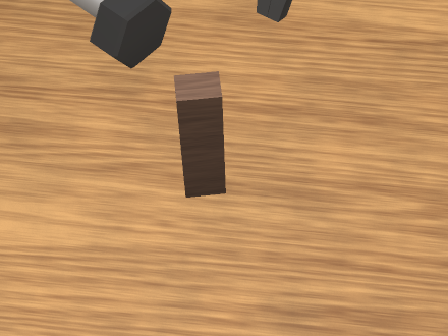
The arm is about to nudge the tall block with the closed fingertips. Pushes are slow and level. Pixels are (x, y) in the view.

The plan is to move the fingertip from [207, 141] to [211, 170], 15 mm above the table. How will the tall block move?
It slides, and turns clockwise by about 40° (seen from above).
